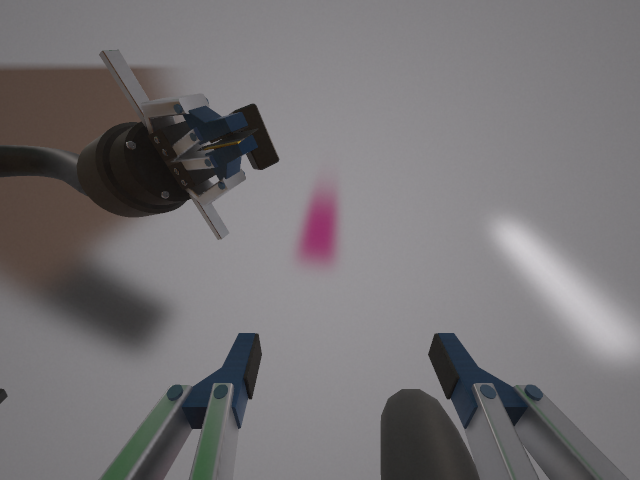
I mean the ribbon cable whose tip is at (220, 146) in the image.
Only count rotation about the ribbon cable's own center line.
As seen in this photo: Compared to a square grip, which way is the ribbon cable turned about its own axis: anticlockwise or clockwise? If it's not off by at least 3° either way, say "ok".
Clockwise
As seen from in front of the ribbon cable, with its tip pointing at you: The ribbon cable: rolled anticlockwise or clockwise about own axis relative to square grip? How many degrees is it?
9° clockwise
